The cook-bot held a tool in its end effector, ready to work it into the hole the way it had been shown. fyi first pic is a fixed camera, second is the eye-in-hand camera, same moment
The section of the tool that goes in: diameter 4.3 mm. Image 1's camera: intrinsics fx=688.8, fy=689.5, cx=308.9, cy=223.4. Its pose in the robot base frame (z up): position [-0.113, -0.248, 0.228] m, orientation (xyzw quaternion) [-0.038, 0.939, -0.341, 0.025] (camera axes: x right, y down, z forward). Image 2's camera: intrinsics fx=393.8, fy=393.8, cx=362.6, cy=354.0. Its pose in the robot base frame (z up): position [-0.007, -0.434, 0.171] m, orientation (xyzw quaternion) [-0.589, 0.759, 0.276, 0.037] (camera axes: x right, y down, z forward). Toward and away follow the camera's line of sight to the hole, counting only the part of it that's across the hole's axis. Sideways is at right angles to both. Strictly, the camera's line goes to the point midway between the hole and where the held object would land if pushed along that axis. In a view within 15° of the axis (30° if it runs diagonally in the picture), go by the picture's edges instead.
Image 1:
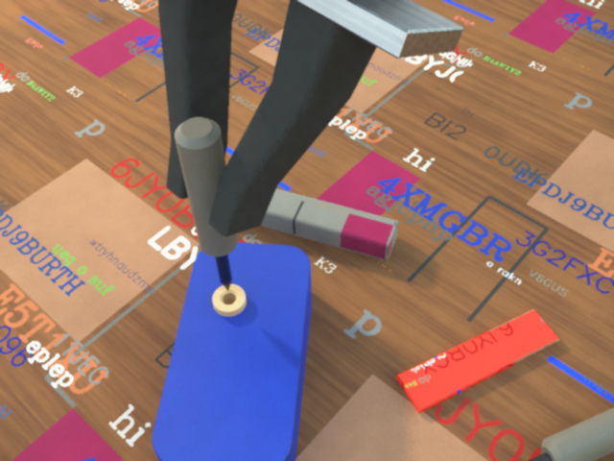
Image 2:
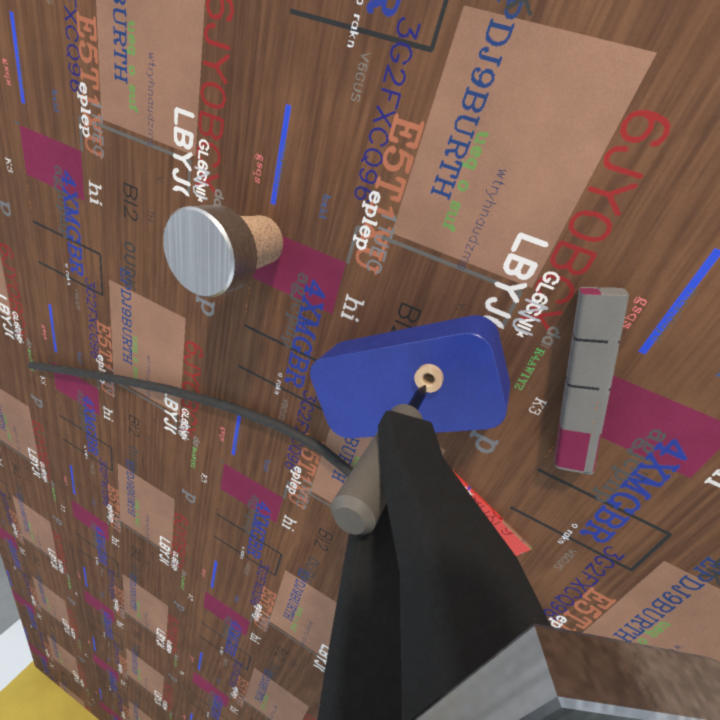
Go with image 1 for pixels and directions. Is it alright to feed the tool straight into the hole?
Yes. It's lined up and straight, so guide it straight in.
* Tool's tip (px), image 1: [228, 289]
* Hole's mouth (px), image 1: [228, 297]
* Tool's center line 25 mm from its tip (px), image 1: [219, 245]
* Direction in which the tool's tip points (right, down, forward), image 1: [0.02, 0.64, 0.77]
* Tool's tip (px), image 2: [425, 385]
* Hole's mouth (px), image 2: [428, 379]
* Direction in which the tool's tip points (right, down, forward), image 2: [0.38, -0.37, 0.85]
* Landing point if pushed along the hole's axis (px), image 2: [428, 380]
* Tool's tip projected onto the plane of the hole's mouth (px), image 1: [229, 297]
